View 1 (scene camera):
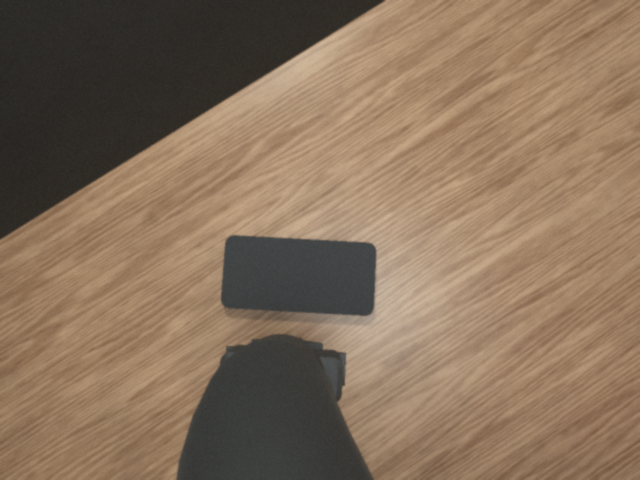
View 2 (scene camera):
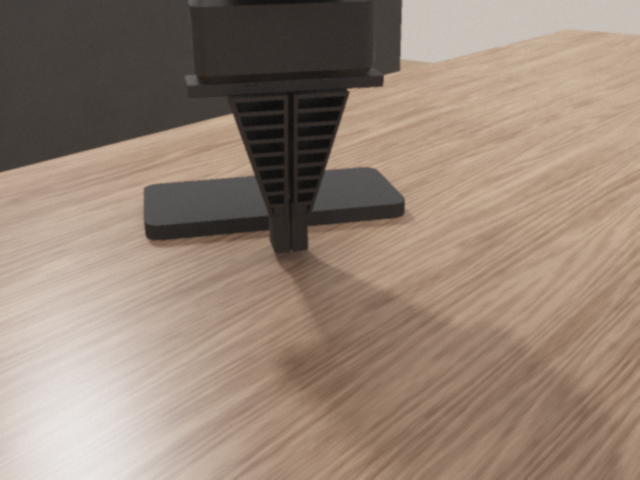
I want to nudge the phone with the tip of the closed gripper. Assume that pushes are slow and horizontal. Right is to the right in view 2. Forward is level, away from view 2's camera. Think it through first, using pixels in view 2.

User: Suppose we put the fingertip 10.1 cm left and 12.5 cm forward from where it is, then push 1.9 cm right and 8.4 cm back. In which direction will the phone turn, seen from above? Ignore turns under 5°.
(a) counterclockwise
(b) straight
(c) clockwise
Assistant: Center of mass: (271, 200)
Path: (143, 171) to (144, 217)
Looking along the push, its line passes 7.4 cm right of the center of mass.
Pushing on the right turns it counterclockwise.
Answer: a
